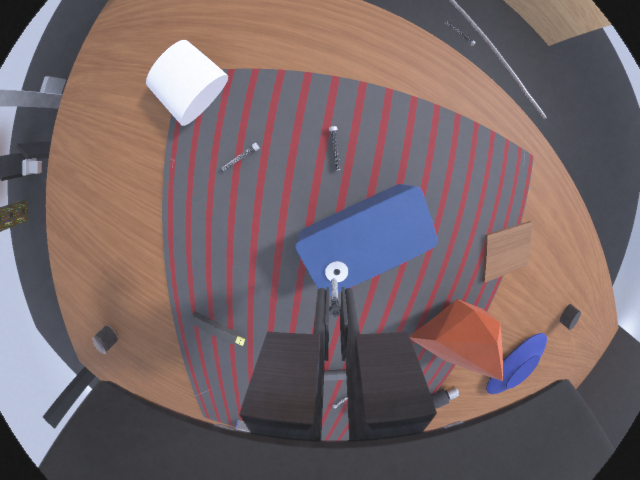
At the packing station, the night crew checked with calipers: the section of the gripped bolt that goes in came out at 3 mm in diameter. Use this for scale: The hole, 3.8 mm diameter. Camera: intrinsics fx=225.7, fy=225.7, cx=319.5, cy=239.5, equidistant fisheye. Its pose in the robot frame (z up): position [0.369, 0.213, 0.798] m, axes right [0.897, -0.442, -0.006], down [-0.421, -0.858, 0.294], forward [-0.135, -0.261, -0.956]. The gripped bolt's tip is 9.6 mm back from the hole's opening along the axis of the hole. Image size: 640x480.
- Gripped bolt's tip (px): [334, 280]
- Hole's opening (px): [336, 272]
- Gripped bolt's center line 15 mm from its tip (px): [334, 297]
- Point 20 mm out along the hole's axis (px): [339, 291]
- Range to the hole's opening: 11.8 cm
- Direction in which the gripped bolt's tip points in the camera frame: [0.04, -0.33, 0.94]
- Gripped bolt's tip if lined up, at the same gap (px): [338, 280]
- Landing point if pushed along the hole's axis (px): [333, 271]
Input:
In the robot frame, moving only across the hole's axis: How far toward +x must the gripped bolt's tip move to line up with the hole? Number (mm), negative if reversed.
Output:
2
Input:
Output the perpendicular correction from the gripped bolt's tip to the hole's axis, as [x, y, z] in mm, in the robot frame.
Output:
[1.7, -0.9, 0.0]
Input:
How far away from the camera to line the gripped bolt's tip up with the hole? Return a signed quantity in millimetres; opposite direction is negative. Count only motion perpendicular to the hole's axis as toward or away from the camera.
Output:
0
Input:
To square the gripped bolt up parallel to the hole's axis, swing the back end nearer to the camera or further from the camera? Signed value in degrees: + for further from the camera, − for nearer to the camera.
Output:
-2
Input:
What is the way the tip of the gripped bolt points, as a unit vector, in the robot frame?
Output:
[0.04, 0.02, -1.00]
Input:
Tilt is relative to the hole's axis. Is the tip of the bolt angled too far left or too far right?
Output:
Too far right
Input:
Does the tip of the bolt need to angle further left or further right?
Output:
Further left
